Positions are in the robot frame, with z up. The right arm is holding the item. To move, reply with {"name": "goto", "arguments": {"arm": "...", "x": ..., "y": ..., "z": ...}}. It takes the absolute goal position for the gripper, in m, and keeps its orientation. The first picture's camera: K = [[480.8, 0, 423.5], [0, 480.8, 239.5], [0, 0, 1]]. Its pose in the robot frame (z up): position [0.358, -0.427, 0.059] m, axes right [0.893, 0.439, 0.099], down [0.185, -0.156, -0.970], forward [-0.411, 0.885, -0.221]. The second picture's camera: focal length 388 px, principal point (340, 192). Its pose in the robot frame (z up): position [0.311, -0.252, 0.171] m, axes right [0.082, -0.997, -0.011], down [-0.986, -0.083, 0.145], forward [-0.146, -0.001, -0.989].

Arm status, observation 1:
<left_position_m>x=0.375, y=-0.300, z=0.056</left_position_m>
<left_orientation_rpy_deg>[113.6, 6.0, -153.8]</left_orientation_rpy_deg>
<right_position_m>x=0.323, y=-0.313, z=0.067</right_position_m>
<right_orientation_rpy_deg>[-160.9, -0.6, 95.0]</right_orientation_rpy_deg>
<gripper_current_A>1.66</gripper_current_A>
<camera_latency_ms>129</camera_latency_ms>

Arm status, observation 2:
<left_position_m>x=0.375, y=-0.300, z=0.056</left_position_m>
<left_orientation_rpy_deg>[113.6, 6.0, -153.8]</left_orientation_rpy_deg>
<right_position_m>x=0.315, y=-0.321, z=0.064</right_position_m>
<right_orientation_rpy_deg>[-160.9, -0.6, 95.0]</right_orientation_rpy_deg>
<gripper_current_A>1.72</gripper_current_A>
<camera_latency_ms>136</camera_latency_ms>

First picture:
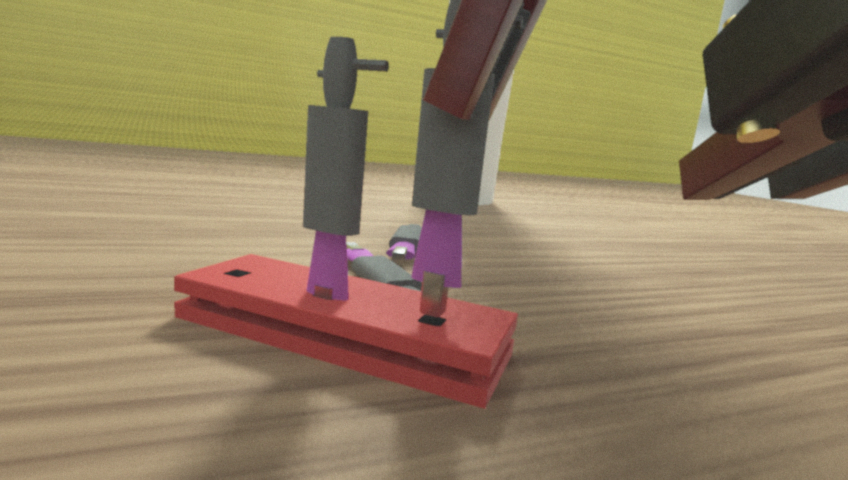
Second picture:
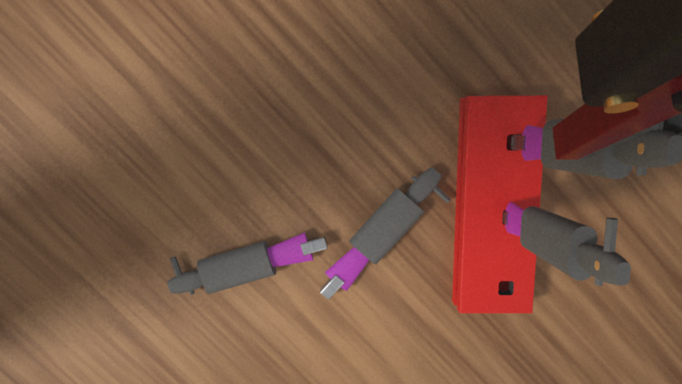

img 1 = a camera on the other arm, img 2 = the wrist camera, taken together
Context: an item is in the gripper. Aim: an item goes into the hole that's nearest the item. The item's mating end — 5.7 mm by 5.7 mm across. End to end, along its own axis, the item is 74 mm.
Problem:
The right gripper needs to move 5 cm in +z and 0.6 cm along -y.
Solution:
{"name": "goto", "arguments": {"arm": "right", "x": 0.315, "y": -0.327, "z": 0.114}}
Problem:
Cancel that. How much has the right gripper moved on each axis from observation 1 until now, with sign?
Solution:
x=-0.008, y=-0.008, z=-0.003
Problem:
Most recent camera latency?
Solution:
136 ms
